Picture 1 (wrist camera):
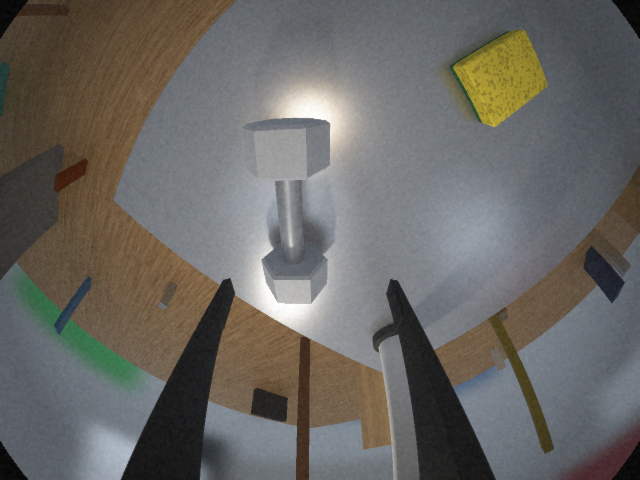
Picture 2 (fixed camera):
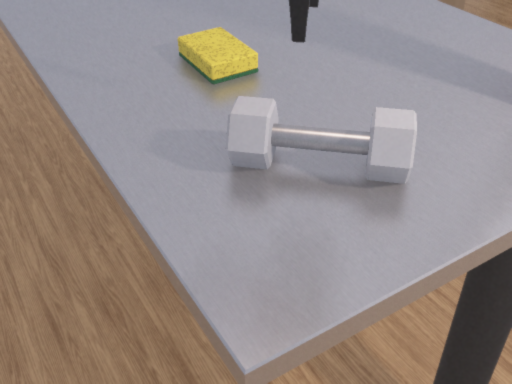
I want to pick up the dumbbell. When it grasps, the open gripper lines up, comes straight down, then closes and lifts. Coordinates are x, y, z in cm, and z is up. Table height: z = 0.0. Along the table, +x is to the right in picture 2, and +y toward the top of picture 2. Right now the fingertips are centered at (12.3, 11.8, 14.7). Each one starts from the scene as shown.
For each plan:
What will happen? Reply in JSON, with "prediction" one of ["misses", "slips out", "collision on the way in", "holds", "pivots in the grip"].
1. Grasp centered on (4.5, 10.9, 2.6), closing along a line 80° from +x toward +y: {"prediction": "slips out"}
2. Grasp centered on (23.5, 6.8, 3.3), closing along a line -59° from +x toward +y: {"prediction": "collision on the way in"}
